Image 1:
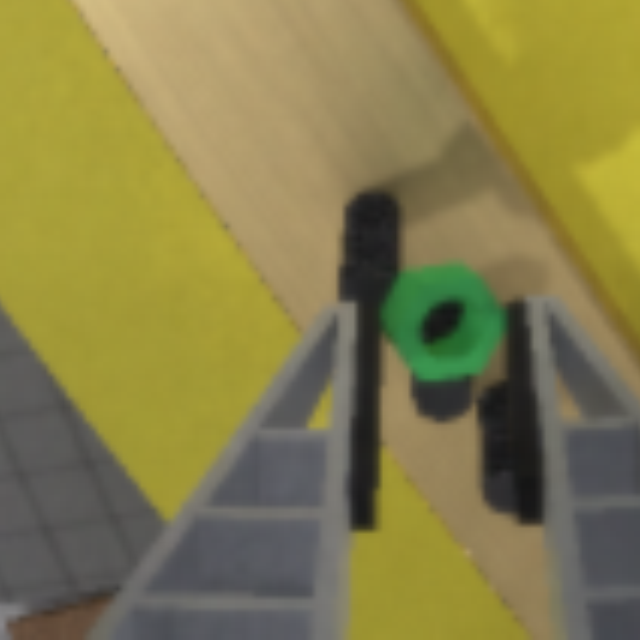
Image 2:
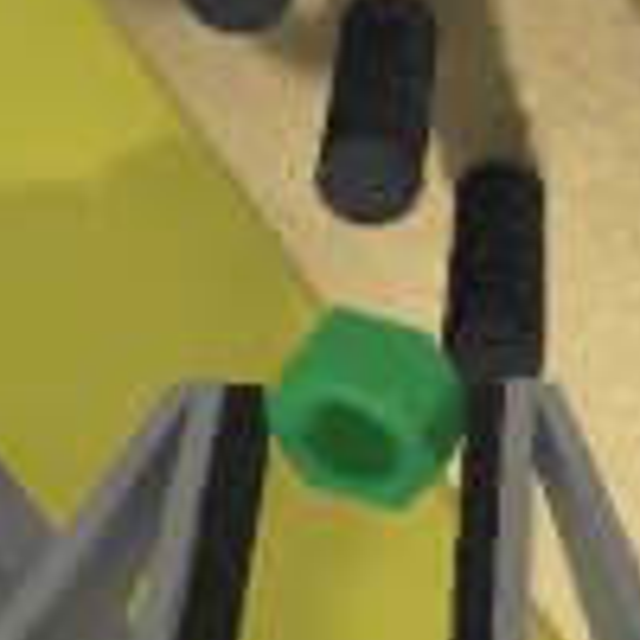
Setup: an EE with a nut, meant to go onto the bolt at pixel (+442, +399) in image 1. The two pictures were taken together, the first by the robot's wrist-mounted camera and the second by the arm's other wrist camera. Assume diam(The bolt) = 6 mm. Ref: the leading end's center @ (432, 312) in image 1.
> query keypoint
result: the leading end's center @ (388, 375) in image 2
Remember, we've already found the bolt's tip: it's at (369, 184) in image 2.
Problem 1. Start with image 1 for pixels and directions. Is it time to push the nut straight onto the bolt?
Not yet. Swing the nut's back end 21 deg left and 12 deg farther from the camera, pivoting on its leading end. Shift the nut 0.8 mm right and 11.2 mm farther from the camera. Then guide it straight on.
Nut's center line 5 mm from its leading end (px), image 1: (452, 328)
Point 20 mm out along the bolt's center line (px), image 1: (445, 519)
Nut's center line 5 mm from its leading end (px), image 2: (350, 440)
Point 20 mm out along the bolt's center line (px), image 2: (338, 413)
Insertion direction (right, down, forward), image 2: [0.00, -0.46, 0.89]
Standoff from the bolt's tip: 2.0 mm
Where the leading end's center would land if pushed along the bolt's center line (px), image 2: (390, 353)
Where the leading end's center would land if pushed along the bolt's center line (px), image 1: (431, 302)

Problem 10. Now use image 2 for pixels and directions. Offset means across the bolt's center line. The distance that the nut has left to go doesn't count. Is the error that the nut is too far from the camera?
Yes

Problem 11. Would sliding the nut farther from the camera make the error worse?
Yes
